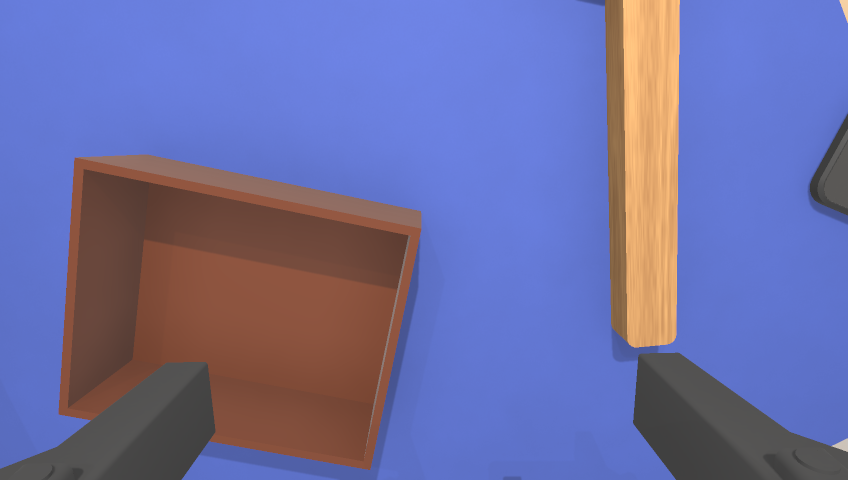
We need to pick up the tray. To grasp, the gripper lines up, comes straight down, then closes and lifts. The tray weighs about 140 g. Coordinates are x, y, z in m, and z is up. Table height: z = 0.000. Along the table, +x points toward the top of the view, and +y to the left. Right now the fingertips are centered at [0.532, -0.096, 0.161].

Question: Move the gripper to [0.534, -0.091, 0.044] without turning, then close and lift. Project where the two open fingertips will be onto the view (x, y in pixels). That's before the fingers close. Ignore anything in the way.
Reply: [311, 256] and [509, 252]

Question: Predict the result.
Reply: It's held firmly, and lifts cleanly.

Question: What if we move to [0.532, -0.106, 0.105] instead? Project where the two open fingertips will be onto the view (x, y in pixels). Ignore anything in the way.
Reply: [318, 307] and [591, 302]
